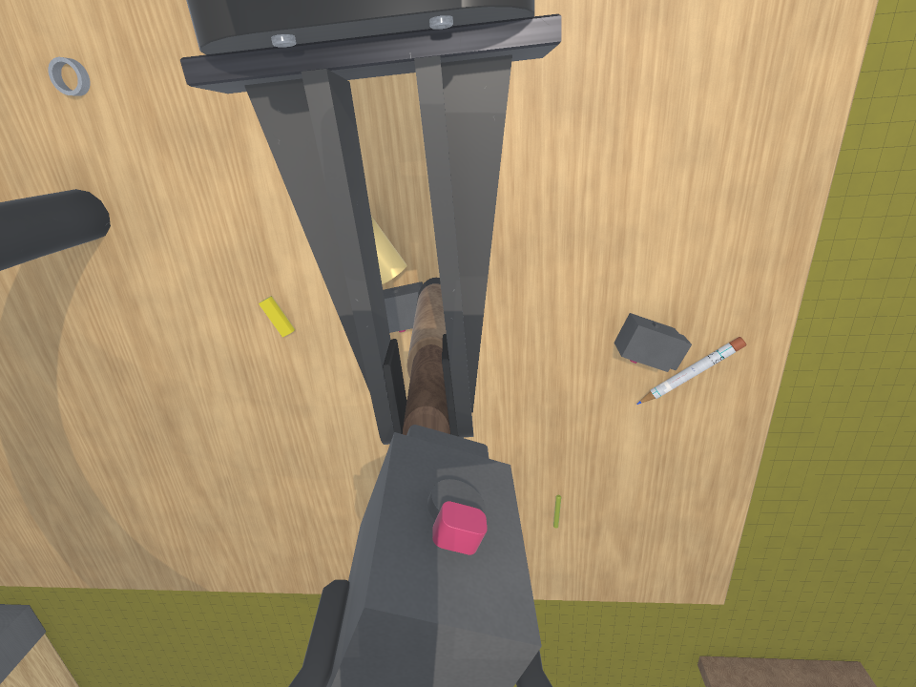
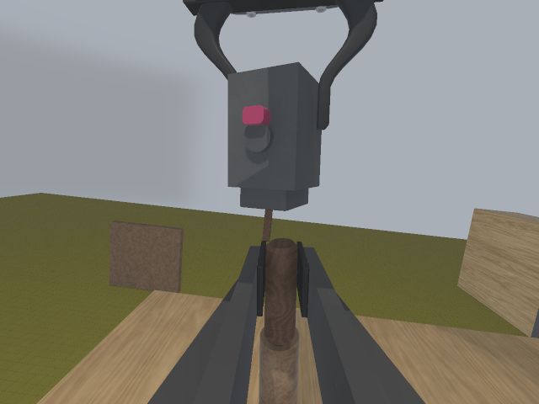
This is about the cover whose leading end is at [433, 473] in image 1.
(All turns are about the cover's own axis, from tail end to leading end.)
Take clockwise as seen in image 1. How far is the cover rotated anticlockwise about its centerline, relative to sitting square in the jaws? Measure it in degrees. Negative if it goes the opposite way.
-18
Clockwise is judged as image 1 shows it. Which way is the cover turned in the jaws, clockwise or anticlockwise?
clockwise
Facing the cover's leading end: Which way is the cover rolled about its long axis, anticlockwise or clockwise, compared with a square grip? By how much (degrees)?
18° anticlockwise
